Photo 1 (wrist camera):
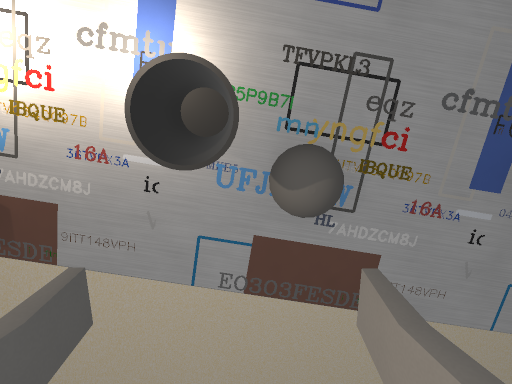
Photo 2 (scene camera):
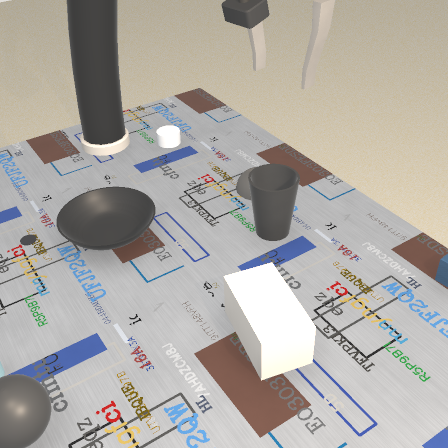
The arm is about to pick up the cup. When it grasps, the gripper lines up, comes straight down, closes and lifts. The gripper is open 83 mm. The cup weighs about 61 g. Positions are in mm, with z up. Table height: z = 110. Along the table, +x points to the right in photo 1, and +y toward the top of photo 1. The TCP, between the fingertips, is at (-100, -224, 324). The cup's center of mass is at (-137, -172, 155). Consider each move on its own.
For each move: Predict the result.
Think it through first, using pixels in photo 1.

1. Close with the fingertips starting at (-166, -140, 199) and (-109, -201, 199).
Open fingertips: (134, 62) and (228, 159)
Their height above the table: 89 mm
Way in: clear.
The fingers overlap it by 6 mm from their tips.
Width at the pads: 71 mm
Once gripped, the pads press on it head-on.
Weight: about 61 g
Center of mass: (196, 113), 3 mm horizontally from the middle of where it's gripped
The pads can hold that.
Answer: It's held firmly, and lifts cleanly.

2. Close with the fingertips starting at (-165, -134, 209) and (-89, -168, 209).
Open fingertips: (127, 48) and (257, 107)
Their height above the table: 99 mm
Way in: clear.
Between the pads: nothing. They close 4 mm short of it.
Answer: The fingers miss it, and close on air.

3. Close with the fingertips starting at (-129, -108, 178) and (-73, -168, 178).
Open fingertips: (197, 13) and (281, 108)
Their height above the table: 68 mm
Way in: clear.
Between the pads: nothing. They close 4 mm to the side of it.
Answer: The fingers miss it, and close on air.
